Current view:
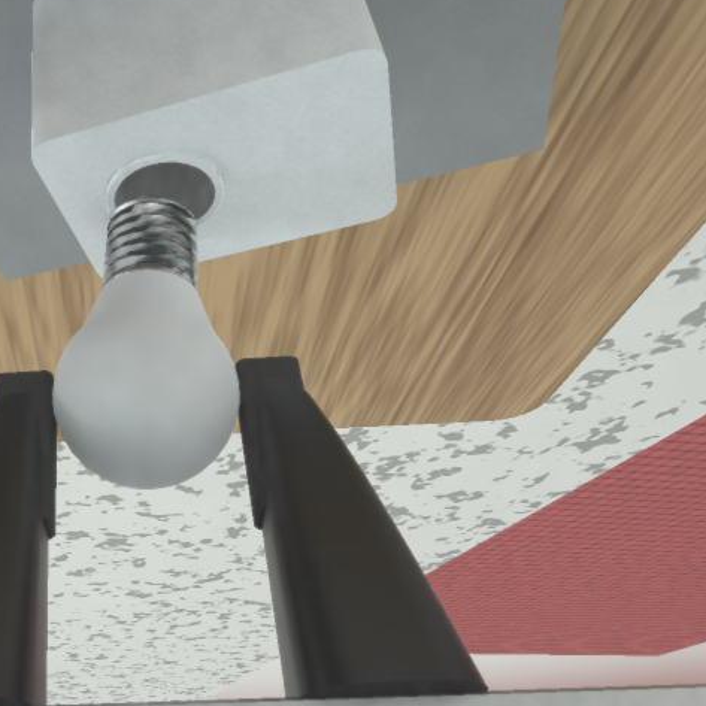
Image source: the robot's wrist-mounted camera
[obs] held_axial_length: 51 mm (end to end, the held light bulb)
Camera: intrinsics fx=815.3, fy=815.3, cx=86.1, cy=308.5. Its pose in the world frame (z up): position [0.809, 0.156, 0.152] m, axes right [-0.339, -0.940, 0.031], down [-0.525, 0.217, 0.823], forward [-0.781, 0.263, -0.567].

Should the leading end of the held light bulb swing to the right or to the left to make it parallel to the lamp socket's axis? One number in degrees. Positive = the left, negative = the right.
+6
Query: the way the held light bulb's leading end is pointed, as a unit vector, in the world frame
[-0.03, -0.10, -0.99]
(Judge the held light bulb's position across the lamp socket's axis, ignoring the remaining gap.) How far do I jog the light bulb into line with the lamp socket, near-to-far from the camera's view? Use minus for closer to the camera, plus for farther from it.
-5.6 mm
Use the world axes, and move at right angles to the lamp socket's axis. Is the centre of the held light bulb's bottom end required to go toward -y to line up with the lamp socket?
Yes
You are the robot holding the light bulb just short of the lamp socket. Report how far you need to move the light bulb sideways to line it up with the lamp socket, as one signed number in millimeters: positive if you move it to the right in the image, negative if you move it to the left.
+2.7 mm
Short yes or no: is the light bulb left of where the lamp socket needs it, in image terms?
Yes
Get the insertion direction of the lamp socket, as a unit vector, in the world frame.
[0.00, 0.00, -1.00]
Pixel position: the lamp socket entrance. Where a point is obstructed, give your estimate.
(164,198)
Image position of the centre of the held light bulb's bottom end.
(152,223)
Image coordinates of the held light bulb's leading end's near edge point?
(149,195)
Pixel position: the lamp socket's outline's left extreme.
(114,204)
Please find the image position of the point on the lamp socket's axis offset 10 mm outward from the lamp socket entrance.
(169,241)
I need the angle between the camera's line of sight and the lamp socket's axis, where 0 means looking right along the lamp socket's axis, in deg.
48 degrees
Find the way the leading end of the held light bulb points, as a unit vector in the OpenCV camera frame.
[0.08, -0.83, 0.56]
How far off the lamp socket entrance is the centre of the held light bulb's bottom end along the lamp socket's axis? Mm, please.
1.0 mm
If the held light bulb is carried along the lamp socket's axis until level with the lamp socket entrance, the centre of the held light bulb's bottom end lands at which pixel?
(151,219)
